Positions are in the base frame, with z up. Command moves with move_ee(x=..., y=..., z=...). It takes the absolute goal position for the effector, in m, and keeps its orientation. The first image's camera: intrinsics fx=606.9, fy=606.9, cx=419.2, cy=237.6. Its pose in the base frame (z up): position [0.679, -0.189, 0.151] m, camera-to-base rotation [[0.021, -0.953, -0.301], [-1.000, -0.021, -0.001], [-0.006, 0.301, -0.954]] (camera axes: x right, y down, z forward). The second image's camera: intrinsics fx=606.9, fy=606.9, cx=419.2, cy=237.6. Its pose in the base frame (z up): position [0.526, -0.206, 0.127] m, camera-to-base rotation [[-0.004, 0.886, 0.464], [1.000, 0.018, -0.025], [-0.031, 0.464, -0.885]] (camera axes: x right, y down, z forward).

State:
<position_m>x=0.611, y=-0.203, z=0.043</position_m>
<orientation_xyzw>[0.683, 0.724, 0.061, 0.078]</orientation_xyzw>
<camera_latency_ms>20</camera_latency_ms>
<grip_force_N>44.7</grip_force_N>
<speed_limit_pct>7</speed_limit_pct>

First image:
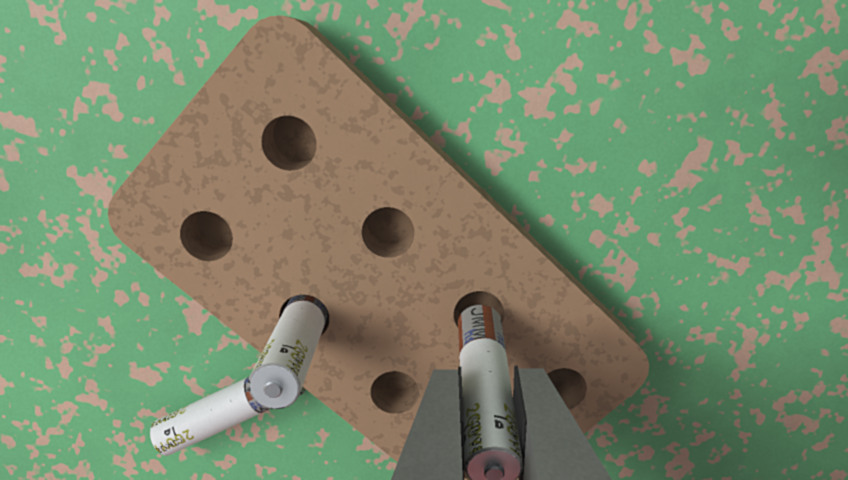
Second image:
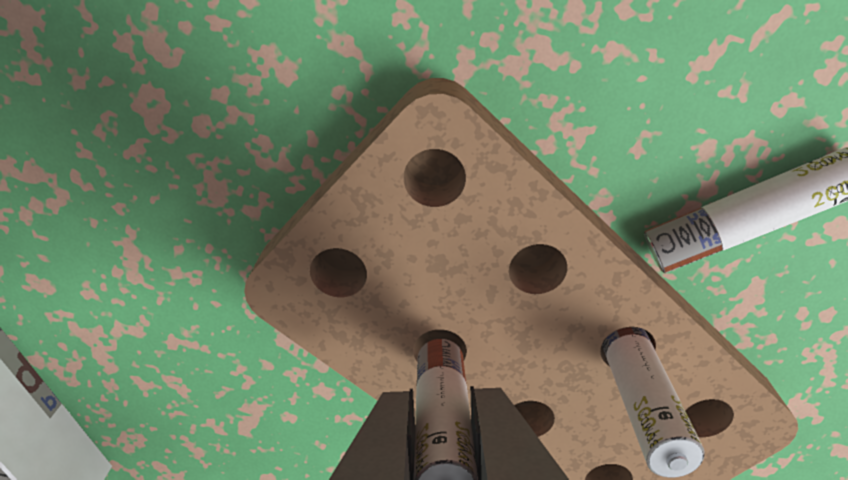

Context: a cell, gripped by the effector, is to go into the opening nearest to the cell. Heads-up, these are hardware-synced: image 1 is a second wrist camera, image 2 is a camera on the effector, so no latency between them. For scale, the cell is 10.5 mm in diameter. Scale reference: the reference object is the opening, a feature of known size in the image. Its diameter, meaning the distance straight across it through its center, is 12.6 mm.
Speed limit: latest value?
7%
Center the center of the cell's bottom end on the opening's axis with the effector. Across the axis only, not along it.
move_ee(x=0.611, y=-0.203, z=0.043)
